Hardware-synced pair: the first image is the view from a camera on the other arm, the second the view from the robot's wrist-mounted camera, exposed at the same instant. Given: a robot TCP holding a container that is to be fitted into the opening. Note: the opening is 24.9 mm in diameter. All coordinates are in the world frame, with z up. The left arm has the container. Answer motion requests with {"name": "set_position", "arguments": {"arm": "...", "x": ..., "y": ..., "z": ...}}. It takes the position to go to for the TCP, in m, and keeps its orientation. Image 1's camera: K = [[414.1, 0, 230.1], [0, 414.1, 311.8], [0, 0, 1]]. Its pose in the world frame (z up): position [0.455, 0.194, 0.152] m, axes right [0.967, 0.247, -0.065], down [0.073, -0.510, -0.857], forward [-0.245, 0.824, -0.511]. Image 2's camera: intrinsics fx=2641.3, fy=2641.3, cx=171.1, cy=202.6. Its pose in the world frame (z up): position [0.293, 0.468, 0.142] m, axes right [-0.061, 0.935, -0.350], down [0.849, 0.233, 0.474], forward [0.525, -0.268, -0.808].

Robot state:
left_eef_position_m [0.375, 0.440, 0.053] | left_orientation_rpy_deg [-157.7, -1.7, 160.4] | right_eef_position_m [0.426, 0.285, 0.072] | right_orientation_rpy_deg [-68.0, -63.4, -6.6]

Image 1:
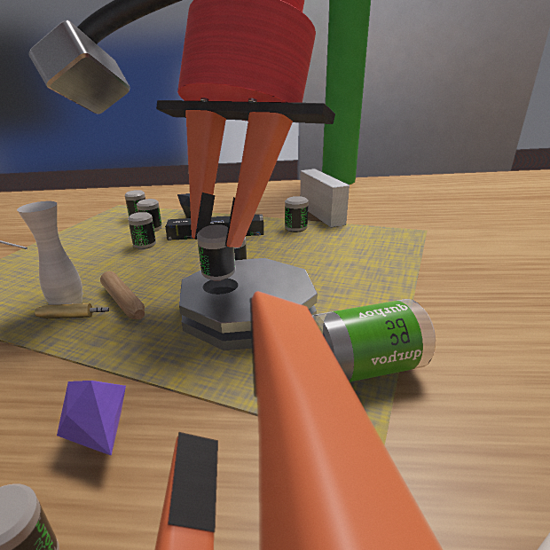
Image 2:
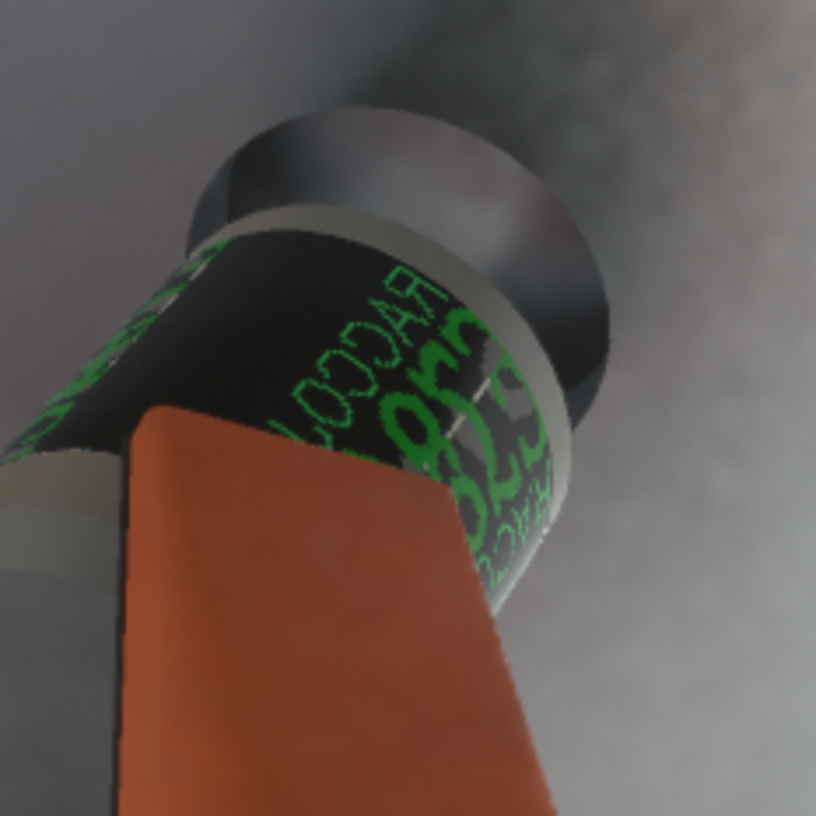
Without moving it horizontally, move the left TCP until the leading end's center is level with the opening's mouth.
{"name": "set_position", "arguments": {"arm": "left", "x": 0.375, "y": 0.440, "z": 0.044}}
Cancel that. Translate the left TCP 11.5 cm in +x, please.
{"name": "set_position", "arguments": {"arm": "left", "x": 0.490, "y": 0.440, "z": 0.053}}
